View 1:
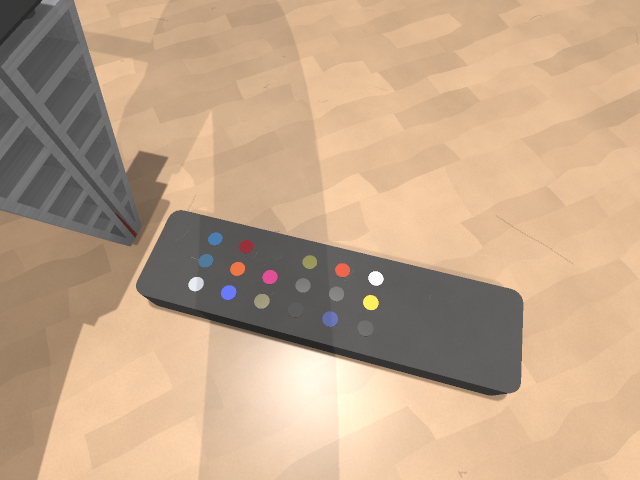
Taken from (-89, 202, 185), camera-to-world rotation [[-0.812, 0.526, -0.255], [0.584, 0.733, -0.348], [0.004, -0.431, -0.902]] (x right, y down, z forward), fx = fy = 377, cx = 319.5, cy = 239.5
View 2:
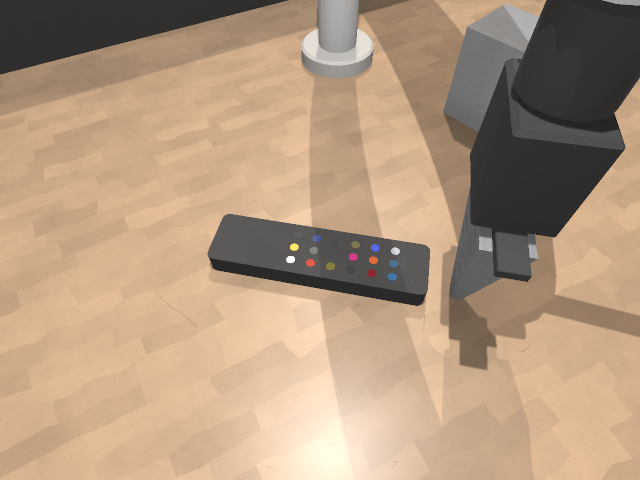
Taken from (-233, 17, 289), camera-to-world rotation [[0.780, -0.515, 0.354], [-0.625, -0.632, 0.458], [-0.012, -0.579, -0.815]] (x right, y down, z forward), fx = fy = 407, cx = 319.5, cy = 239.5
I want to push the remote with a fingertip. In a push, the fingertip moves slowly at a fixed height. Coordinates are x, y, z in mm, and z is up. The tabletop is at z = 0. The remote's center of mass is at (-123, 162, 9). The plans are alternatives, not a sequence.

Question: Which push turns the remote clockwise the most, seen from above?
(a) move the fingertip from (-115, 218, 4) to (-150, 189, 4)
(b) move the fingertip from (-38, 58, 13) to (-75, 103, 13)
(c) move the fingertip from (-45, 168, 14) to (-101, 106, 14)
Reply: (c)

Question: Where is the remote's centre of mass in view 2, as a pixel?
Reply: (318, 257)

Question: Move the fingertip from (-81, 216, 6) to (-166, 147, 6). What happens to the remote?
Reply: It slides, and turns counterclockwise by about 45° (seen from above).

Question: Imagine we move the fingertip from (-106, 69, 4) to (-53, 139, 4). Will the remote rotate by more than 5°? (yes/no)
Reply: yes

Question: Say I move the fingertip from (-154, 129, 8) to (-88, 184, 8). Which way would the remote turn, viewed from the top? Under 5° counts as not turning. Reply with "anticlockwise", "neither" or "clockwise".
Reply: anticlockwise

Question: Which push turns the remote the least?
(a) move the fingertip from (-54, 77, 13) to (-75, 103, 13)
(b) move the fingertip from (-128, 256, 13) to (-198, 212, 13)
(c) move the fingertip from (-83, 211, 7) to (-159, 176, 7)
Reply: (a)

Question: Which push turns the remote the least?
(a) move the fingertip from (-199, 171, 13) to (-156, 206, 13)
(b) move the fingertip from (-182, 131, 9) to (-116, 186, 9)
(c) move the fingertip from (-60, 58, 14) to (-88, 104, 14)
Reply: (c)
